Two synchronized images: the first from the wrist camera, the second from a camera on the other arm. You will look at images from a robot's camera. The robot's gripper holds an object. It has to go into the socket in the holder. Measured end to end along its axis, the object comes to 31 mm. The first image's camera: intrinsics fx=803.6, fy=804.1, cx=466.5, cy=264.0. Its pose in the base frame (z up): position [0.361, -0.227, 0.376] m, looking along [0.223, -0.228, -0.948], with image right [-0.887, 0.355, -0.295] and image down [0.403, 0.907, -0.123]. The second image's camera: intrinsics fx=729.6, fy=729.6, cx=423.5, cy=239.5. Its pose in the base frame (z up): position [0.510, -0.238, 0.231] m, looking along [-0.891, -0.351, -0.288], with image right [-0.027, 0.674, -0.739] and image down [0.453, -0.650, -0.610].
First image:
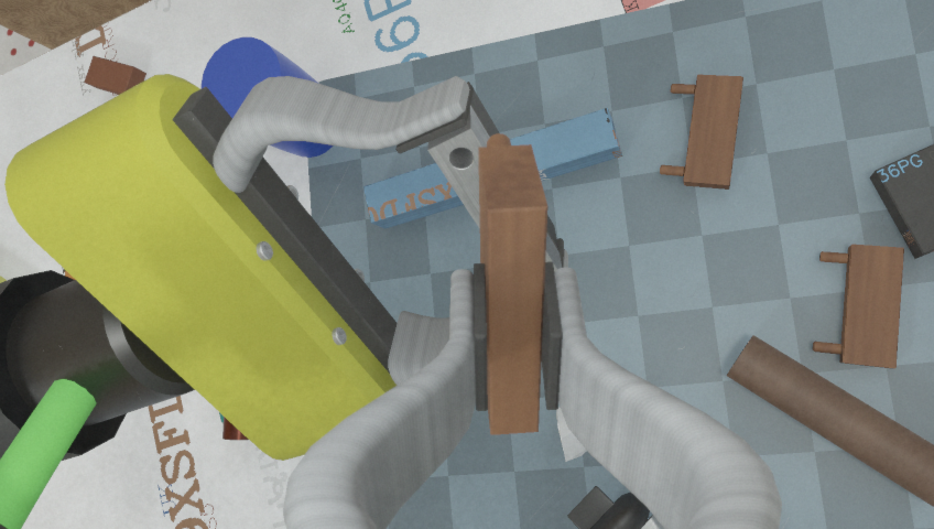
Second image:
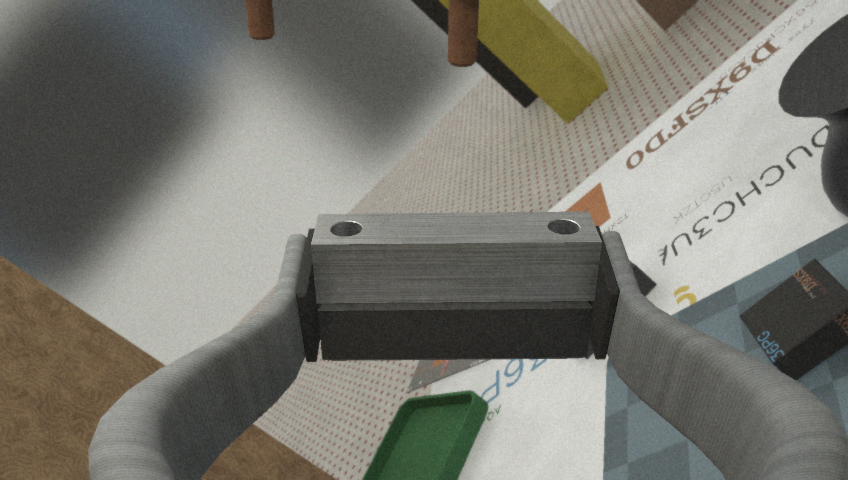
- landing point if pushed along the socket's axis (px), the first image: (492, 155)
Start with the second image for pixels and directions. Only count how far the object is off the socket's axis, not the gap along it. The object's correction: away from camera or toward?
Toward the camera.
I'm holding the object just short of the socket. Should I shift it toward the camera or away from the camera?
I should shift it toward the camera.
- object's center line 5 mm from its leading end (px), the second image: (354, 19)
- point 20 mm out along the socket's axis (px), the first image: (504, 269)
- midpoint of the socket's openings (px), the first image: (500, 219)
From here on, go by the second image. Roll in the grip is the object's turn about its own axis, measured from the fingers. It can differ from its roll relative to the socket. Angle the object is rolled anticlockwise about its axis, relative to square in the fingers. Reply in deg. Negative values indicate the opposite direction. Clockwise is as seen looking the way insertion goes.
0
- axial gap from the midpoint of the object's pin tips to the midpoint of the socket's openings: 30.0 mm
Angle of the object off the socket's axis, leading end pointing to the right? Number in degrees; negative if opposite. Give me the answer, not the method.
-1
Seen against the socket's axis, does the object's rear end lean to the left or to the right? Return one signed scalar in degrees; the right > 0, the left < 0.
1
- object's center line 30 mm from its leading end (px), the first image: (515, 329)
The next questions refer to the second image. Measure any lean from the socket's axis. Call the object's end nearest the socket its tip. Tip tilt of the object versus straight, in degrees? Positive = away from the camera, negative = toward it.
-3°
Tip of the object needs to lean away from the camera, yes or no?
Yes
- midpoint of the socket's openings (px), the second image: (455, 227)
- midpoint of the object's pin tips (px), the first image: (498, 229)
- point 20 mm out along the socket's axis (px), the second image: (456, 120)
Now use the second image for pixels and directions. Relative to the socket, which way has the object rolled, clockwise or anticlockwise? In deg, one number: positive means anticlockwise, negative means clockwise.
-27
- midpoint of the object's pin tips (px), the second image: (355, 50)
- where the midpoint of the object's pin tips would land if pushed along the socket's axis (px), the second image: (364, 211)
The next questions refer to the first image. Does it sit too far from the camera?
No.
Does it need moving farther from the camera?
Yes.
